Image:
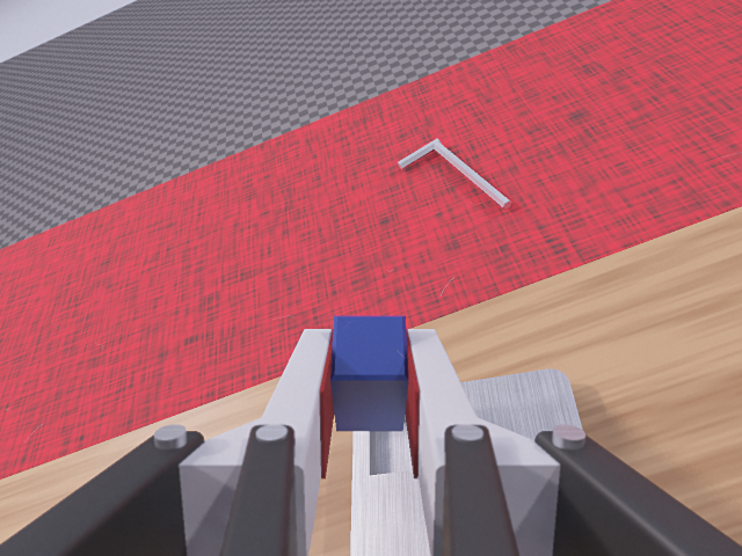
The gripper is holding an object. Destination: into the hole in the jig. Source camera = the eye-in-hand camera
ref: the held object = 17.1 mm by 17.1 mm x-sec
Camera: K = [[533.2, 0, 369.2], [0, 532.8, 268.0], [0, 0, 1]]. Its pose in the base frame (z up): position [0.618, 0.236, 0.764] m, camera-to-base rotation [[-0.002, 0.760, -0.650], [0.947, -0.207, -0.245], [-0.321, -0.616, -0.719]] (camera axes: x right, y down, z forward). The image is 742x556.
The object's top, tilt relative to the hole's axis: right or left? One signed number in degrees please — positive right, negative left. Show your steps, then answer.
Bottom at [369, 402]
20 mm back along its center line: [369, 364]
If it were straight, that would be at [343, 366]
The difference has a component of 25.4 px right
At about 3.96 px/mm, that's 25.4 / 3.96 = 6.4 mm
Its top leans asin(6.4 / 20) = 19° that way, so its bottom points left
So: 19

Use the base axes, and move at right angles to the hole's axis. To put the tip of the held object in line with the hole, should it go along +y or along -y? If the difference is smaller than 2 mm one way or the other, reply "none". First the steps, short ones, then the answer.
Move right ≈ 0.0 mm, along [0.00, 1.00, 0.00]
Move toward the bottom of the picture ≈ 0.3 mm, along [1.00, 0.00, 0.00]
y: 0.0 × 1.0 + 0.3 × 0.0 = 0.0 mm
So: none

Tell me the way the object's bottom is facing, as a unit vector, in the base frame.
[-0.01, -0.32, -0.95]

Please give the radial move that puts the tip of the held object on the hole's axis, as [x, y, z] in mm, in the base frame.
[0.3, 0.0, 0.0]

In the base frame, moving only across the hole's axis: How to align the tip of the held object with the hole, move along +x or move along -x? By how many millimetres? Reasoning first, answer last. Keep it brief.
Move right ≈ 0.0 mm, along [0.00, 1.00, 0.00]
Move toward the bottom of the picture ≈ 0.3 mm, along [1.00, 0.00, 0.00]
x: 0.0 × 0.0 + 0.3 × 1.0 = 0.3 mm
So: 0.3 mm +x

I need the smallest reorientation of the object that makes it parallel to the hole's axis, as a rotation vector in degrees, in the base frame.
[19, -1, 0]

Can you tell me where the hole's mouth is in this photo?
[397, 441]

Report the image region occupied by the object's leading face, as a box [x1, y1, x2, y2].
[340, 376, 399, 429]

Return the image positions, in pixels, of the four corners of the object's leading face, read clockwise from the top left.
[342, 376], [397, 376], [399, 429], [340, 429]

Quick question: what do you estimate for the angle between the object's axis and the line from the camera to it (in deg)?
26

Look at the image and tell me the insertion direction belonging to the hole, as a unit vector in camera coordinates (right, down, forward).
[0.32, 0.62, 0.72]

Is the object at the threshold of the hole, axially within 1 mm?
no

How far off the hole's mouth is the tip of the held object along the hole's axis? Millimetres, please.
26.9 mm

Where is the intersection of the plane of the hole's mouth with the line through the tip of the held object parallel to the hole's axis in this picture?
[397, 440]
